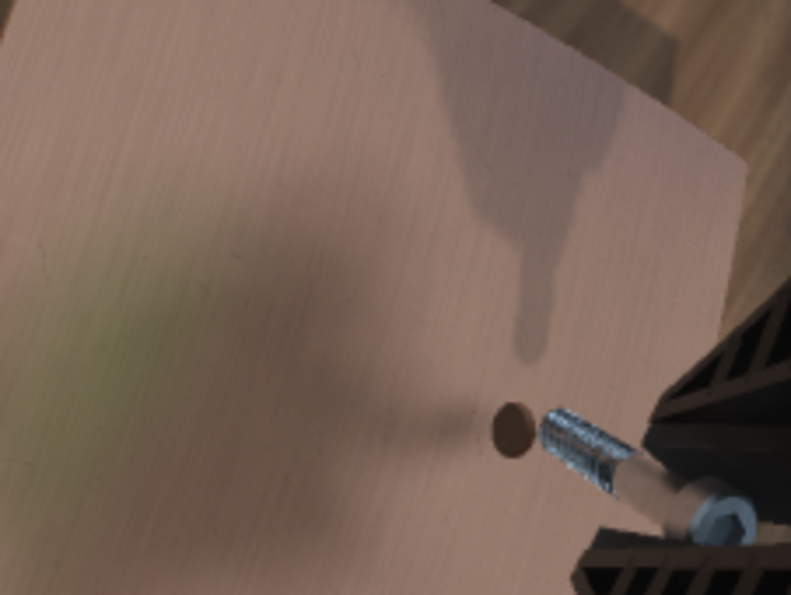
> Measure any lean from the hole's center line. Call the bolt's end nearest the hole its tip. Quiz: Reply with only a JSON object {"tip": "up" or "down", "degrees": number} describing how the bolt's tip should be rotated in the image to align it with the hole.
{"tip": "down", "degrees": 13}

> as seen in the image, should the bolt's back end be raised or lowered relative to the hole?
it should be raised.

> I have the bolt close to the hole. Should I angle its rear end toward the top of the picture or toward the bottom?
Top

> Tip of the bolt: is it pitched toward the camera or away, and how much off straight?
Away, 8°

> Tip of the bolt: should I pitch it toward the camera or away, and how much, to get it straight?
Toward, 8°
